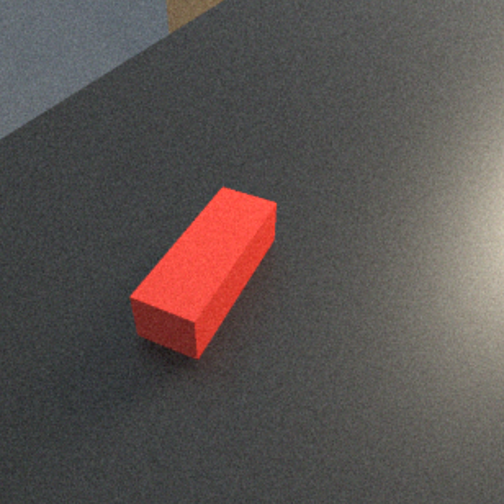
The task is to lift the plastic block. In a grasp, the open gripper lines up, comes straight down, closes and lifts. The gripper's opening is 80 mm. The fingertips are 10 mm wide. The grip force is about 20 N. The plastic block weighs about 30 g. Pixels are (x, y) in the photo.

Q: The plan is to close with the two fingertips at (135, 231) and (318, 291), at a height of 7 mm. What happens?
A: It's held firmly, and lifts cleanly.
